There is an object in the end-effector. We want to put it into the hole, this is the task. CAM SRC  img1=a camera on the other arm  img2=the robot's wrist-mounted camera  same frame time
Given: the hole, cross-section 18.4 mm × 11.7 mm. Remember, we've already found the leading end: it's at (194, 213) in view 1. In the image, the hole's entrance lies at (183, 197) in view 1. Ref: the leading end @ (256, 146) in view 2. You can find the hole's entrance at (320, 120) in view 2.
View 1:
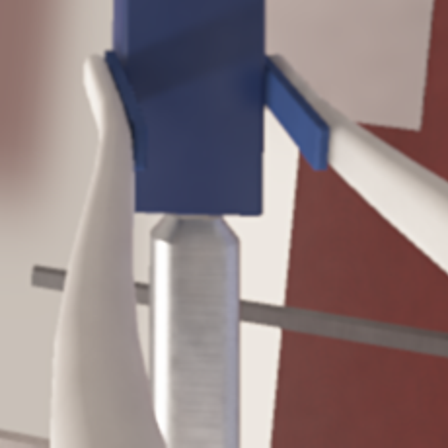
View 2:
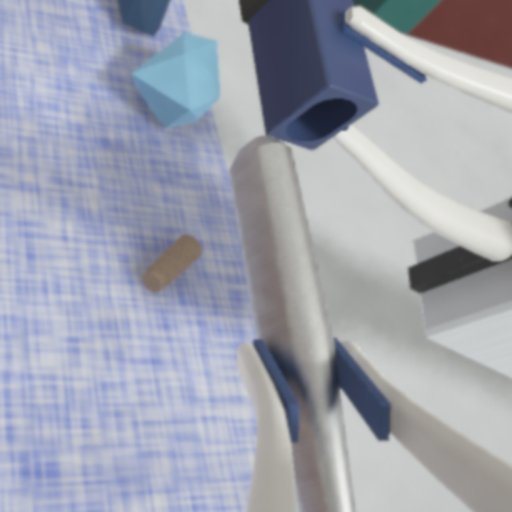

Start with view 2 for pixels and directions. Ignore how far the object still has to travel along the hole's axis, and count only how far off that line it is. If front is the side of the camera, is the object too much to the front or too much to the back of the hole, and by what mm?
Too much to the front, 8.0 mm.
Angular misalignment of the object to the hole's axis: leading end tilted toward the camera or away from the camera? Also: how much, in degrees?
toward, 2 degrees
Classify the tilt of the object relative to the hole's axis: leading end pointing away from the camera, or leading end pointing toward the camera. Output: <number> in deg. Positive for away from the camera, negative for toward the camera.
-2
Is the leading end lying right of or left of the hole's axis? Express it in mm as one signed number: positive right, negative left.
-14.9
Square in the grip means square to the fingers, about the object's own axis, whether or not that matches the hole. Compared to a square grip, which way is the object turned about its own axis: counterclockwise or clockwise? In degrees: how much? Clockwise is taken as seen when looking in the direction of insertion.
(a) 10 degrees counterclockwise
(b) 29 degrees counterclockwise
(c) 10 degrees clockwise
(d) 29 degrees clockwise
d
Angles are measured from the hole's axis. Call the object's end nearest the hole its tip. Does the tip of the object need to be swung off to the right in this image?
Yes.
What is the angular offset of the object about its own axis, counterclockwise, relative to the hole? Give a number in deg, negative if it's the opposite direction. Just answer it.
0
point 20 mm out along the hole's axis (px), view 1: (182, 317)
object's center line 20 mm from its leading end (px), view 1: (194, 324)
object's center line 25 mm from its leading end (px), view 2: (276, 249)
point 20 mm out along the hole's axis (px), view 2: (336, 195)
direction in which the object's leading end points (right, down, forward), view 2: [-0.06, -0.86, 0.51]
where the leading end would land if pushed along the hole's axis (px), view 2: (252, 113)
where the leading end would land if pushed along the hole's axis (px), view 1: (194, 164)
